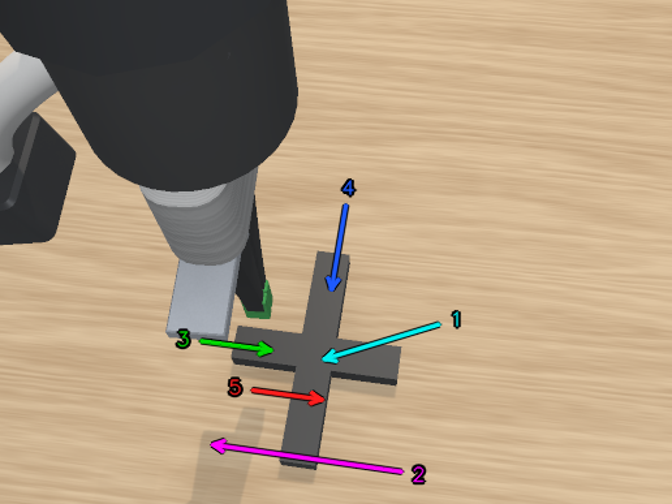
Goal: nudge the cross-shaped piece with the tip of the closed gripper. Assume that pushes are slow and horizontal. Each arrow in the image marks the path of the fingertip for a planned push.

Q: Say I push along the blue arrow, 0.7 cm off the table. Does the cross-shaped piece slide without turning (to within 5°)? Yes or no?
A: Yes
